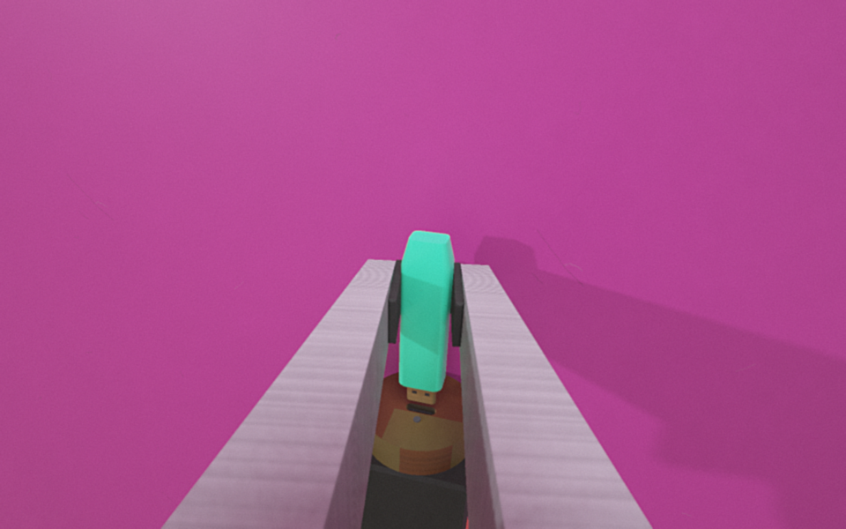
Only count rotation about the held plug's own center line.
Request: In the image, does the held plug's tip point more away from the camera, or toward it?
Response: away

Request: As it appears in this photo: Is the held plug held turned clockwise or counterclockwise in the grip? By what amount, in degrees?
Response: clockwise, 12°
